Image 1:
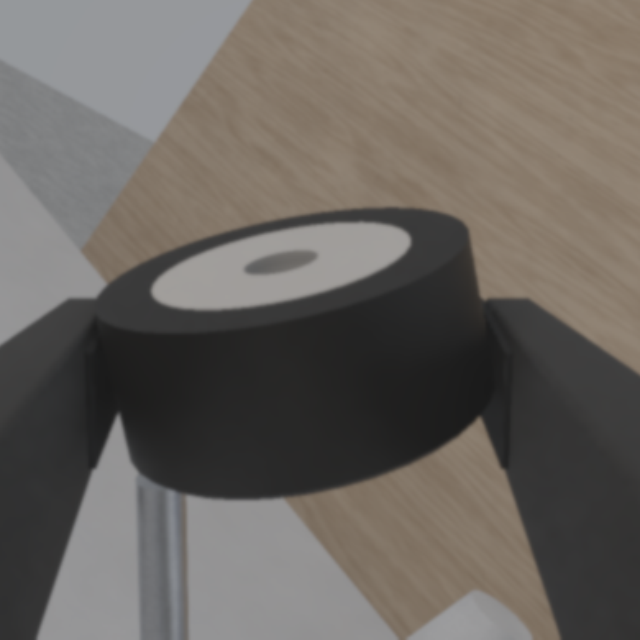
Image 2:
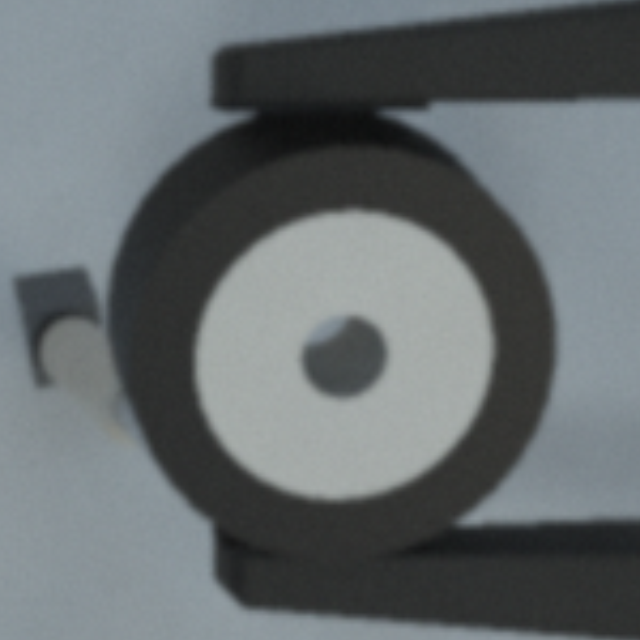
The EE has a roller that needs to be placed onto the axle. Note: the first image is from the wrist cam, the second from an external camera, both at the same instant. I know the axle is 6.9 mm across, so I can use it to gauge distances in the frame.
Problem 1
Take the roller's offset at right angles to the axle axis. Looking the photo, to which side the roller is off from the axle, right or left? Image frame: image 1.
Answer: Right

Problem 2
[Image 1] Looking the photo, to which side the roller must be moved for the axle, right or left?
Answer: Left

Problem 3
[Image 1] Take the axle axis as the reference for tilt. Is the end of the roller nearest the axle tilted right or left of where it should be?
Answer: right

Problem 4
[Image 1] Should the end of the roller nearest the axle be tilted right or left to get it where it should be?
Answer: left

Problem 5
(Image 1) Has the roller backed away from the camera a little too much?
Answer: No

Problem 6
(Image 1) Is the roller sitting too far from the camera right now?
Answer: No
